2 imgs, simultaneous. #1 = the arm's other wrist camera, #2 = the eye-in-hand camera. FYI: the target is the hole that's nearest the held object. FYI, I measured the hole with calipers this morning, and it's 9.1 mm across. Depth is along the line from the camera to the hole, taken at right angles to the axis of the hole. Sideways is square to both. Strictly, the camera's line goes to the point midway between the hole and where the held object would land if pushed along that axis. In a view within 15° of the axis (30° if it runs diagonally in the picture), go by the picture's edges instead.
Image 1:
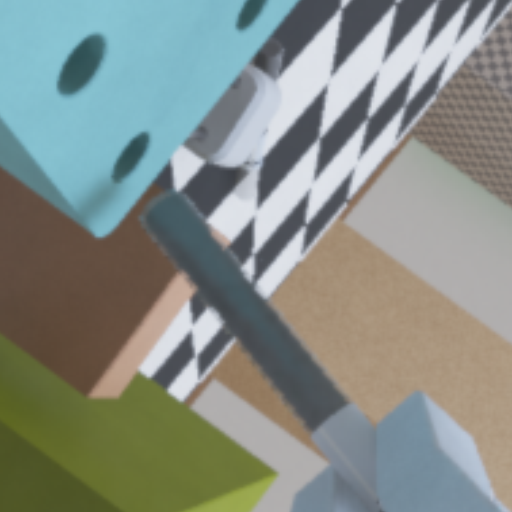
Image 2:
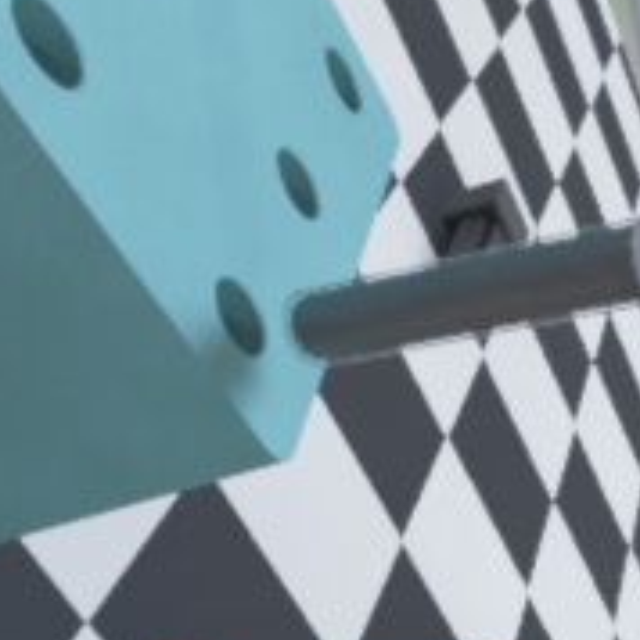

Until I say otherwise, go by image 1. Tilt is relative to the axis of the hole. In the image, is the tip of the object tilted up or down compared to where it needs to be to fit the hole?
up

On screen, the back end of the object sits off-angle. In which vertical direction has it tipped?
Down

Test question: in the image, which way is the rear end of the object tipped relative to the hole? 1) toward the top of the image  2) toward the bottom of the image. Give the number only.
2

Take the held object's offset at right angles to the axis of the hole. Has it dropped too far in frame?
Yes

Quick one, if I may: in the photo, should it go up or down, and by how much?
Up, 3.6 mm

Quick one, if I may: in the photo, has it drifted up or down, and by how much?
Down, 3.6 mm

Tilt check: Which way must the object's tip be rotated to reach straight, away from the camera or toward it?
The tip must be rotated 5° toward the camera.

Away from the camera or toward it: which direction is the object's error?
Away from the camera.

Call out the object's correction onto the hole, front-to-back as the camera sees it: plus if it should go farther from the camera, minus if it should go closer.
-1.6 mm
